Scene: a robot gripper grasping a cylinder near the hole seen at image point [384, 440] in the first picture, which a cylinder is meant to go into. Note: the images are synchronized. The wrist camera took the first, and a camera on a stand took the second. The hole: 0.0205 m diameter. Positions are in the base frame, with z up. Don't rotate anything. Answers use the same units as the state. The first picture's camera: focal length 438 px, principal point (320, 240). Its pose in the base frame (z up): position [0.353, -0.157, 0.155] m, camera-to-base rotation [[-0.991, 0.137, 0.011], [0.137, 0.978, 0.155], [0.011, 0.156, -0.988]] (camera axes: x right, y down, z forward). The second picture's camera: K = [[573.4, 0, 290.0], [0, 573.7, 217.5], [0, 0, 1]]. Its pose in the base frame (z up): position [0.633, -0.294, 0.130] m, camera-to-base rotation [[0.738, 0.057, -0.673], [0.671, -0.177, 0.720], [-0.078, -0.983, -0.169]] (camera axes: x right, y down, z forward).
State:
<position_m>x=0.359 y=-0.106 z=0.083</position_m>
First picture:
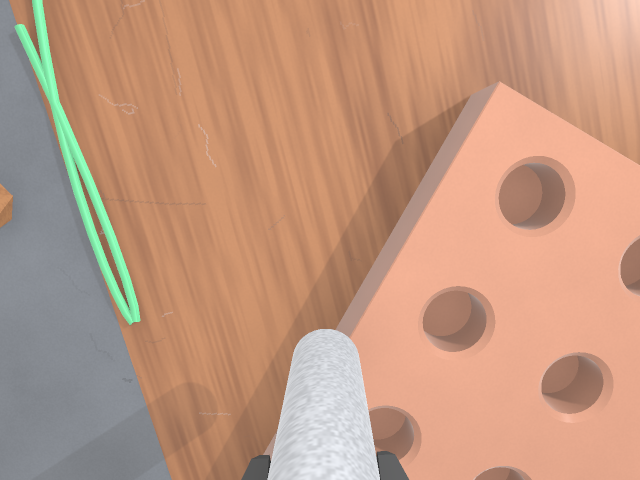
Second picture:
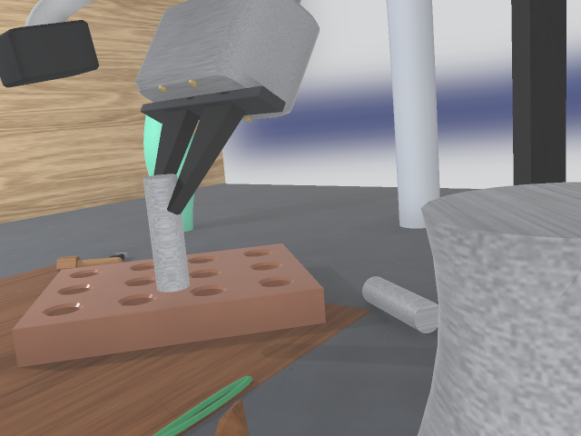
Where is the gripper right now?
x=0.359 y=-0.106 z=0.083

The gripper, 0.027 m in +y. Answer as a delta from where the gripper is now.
x=0.000 y=0.027 z=0.000
